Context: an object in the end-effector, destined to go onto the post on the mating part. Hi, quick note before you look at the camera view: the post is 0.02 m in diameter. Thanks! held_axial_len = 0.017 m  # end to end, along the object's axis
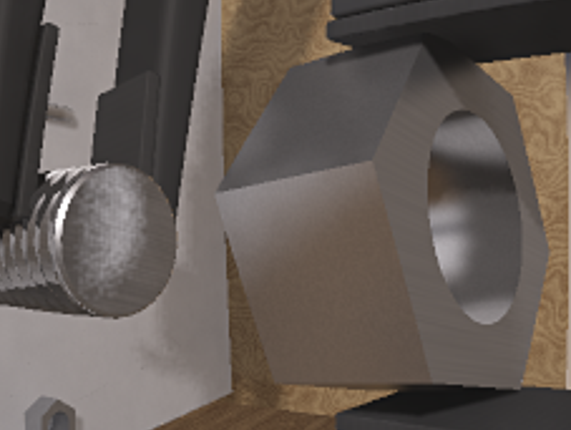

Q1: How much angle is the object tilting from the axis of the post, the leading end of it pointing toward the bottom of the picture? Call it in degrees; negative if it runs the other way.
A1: 6
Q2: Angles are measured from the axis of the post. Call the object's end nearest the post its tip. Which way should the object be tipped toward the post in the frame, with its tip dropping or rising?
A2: rising
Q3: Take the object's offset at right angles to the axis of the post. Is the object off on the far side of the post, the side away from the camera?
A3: Yes
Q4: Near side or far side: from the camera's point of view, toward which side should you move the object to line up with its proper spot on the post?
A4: Near side
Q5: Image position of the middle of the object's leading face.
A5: (336, 236)
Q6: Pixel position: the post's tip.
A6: (122, 240)
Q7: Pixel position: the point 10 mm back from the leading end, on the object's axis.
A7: (417, 225)
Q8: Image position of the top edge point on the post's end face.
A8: (121, 167)
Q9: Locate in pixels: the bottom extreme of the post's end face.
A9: (123, 313)
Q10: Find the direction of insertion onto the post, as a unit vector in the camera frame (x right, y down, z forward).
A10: [-0.80, 0.02, 0.60]
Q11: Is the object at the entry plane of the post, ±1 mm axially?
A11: no
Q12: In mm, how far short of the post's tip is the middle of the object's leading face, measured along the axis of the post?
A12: 27.3 mm
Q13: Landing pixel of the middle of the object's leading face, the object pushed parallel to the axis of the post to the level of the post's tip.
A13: (168, 238)
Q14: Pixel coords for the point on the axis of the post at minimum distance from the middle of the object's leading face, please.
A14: (289, 238)
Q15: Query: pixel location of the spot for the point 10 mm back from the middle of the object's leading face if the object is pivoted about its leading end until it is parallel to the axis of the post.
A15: (417, 235)
